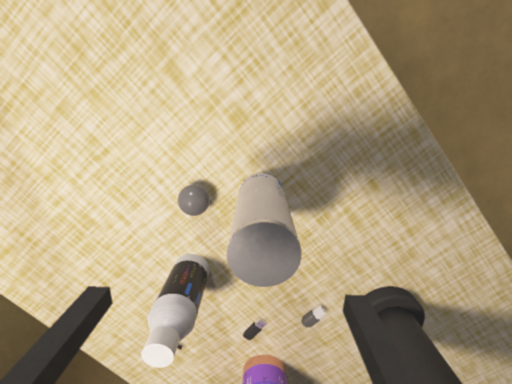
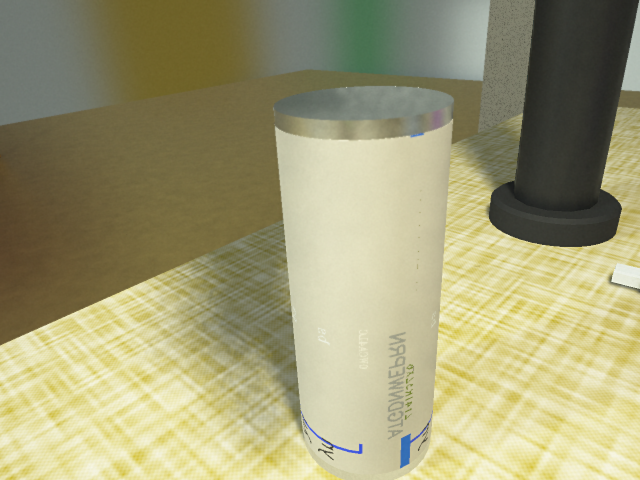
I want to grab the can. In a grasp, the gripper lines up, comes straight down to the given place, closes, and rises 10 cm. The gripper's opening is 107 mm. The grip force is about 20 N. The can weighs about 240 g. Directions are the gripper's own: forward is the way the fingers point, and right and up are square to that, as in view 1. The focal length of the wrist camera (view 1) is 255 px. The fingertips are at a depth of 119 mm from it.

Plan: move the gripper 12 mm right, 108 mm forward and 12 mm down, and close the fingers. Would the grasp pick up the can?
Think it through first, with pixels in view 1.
Open fingertips: (194, 219) and (315, 224)
Their height above the table: 86 mm
Way in: clear.
The fingers overlap it by 48 mm from their tips.
Width at the pads: 55 mm
Once gripped, the pads press on it head-on.
Weight: about 240 g
Center of mass: (262, 216), 3 mm horizontally from the middle of where it's gripped
The pads can hold that.
Answer: Yes

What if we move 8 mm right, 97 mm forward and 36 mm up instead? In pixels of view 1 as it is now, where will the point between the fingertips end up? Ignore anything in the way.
(252, 171)

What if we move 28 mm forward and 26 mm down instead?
(233, 299)
